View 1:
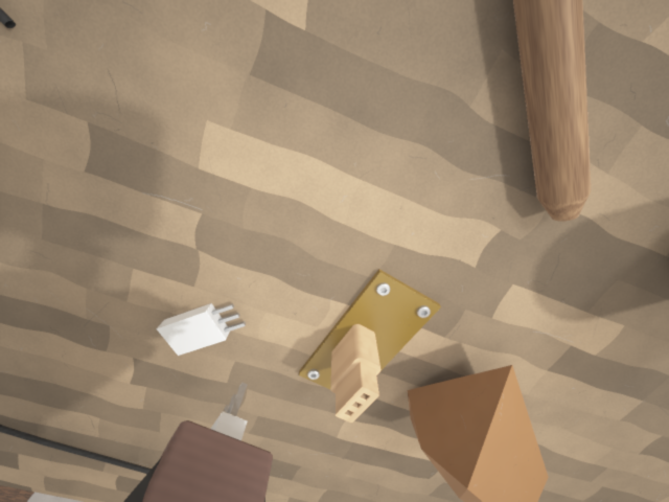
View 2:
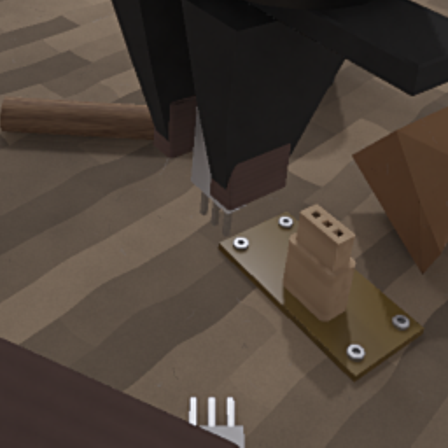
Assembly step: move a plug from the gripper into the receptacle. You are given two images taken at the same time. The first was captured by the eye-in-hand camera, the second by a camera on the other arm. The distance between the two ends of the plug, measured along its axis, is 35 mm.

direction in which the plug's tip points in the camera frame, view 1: [0.01, -0.40, 0.92]
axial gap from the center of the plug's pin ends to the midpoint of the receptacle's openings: 16.6 mm
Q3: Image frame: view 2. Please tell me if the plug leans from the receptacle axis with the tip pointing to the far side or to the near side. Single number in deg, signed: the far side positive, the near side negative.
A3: 0
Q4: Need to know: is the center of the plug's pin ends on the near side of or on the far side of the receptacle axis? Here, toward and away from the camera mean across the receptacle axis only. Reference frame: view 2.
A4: near side
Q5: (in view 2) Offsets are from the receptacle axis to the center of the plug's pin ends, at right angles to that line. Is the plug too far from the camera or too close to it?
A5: Too close to the camera, by 28.1 mm.
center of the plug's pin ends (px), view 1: (235, 396)
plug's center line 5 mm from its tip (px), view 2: (216, 209)
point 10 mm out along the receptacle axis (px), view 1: (358, 434)
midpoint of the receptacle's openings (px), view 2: (327, 223)
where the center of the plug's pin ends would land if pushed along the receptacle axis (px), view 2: (209, 270)
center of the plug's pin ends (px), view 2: (214, 223)
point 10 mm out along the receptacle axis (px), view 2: (332, 197)
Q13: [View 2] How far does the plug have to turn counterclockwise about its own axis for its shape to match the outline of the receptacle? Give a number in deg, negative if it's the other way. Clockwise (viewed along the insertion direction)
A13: 0
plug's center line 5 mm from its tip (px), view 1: (228, 414)
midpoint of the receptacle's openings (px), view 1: (356, 405)
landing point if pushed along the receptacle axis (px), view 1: (252, 350)
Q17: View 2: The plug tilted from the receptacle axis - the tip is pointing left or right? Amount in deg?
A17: 0 deg
